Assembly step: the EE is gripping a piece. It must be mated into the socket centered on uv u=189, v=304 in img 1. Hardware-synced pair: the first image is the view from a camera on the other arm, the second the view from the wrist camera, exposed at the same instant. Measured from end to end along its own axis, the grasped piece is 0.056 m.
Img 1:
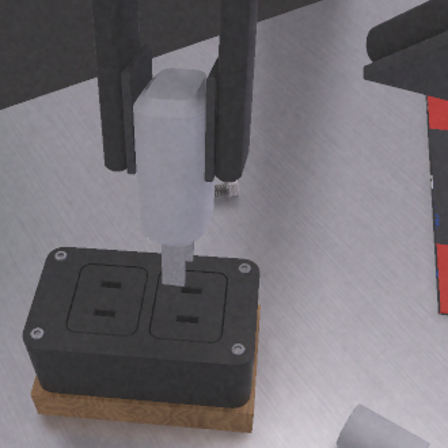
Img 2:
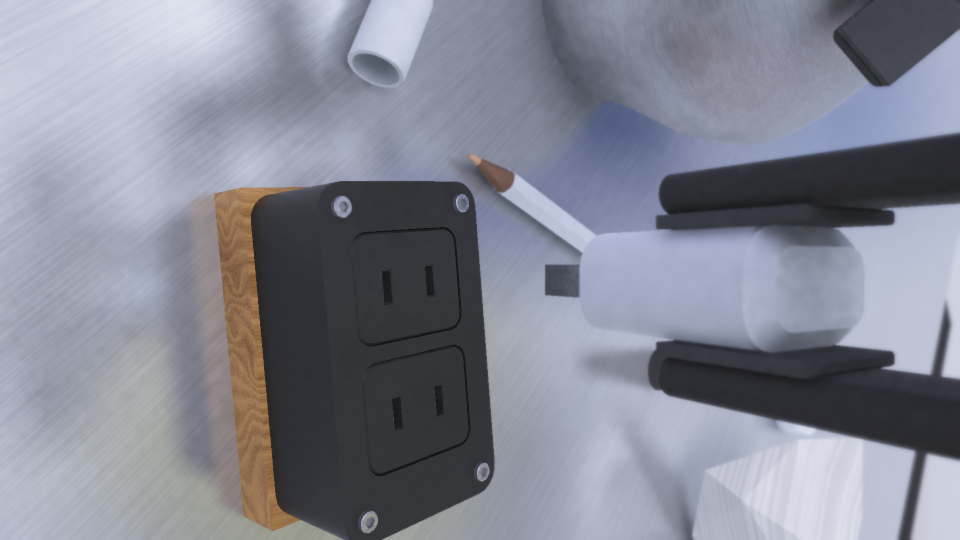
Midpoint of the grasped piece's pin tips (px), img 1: [178, 272]
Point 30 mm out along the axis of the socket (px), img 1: [187, 245]
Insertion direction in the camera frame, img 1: [0.02, 0.60, 0.80]
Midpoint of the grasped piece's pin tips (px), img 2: [571, 279]
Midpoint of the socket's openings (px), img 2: [410, 283]
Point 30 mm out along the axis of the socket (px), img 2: [506, 283]
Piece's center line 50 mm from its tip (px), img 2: [787, 287]
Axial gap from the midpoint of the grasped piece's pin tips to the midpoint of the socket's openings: 3.46 cm
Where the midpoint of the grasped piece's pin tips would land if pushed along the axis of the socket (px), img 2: [457, 280]
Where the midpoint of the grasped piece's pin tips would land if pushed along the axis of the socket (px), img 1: [182, 339]

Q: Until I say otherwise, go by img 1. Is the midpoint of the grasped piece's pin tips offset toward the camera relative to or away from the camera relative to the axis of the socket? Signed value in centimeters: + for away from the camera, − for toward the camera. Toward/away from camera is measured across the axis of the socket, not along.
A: -1.47

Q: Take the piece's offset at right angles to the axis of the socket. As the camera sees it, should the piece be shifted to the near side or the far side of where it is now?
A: the far side

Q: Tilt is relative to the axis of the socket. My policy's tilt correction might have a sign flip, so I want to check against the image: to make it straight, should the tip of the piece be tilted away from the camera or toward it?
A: The tip should be tilted away from the camera.

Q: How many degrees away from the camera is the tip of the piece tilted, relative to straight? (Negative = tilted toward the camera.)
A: -14°

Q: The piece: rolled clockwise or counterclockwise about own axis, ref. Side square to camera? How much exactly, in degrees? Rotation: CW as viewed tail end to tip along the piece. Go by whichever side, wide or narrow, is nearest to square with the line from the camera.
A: Clockwise, 13 degrees

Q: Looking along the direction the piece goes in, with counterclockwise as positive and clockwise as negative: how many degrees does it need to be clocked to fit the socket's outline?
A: 5°

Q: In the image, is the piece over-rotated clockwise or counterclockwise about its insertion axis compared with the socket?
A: clockwise

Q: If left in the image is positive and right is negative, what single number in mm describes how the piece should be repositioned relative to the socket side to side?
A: -3.0 mm

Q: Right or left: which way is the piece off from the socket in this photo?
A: It's off to the left.

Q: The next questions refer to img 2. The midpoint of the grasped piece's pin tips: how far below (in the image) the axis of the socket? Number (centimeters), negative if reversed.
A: -0.08

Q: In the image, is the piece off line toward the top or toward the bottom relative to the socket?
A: Toward the top
